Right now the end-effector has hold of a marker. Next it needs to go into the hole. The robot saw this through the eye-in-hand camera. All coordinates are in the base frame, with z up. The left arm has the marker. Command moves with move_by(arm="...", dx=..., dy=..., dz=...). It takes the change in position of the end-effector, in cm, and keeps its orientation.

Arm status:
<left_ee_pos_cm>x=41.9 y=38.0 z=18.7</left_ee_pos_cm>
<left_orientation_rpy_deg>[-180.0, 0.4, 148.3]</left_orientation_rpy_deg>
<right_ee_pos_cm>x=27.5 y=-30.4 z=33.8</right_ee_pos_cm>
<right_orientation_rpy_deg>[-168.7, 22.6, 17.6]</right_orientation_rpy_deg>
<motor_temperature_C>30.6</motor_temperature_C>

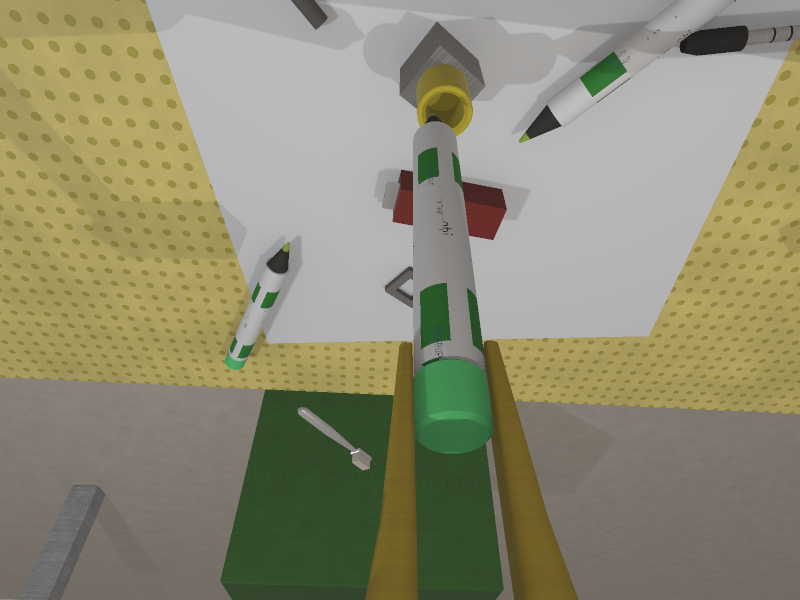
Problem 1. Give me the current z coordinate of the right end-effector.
33.8 cm

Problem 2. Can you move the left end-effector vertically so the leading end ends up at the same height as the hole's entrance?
move_by(arm="left", dx=0.0, dy=0.0, dz=-1.1)

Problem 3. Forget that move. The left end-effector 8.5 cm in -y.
move_by(arm="left", dx=0.0, dy=-8.5, dz=0.0)

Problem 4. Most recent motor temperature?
30.6 C
